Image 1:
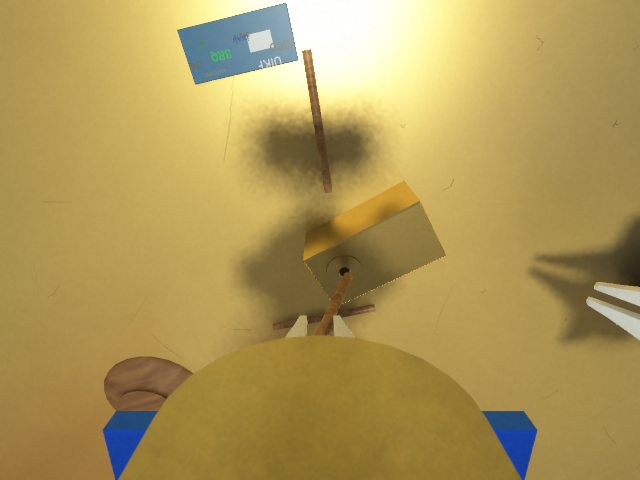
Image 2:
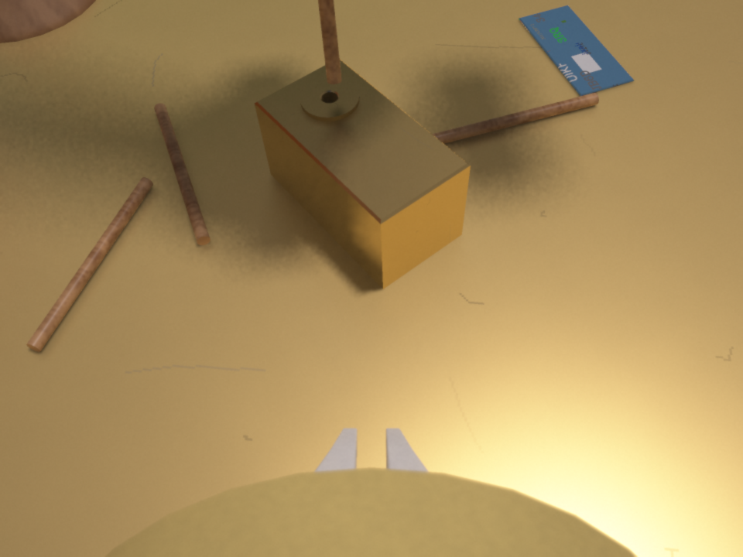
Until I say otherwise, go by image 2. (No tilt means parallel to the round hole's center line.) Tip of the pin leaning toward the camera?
Yes
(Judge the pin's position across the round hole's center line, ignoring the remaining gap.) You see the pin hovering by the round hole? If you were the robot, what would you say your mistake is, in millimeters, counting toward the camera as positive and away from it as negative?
+1.3 mm
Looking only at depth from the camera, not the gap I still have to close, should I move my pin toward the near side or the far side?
Toward the far side.
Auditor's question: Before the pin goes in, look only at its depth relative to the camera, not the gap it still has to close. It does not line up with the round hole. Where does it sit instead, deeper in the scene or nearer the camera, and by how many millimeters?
Nearer the camera, 1.3 mm
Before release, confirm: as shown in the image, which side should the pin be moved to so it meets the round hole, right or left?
Left
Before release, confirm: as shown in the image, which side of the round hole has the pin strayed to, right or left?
Right
